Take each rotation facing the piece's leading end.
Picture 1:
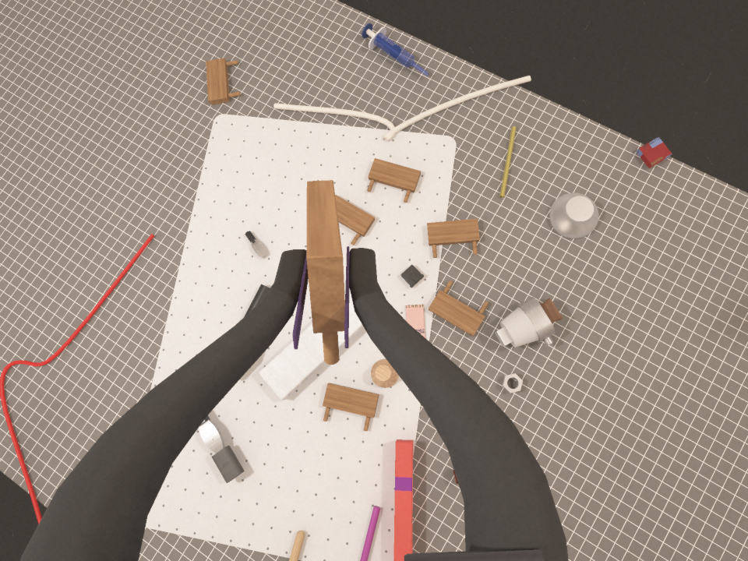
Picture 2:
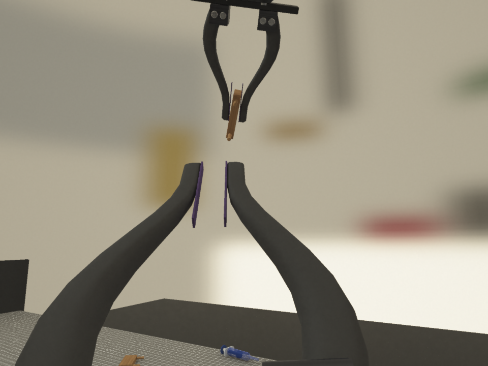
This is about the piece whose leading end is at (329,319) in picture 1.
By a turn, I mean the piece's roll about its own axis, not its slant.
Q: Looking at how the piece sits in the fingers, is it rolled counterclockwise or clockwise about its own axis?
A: clockwise

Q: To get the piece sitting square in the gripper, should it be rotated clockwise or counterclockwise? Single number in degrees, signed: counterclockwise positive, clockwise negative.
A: +5
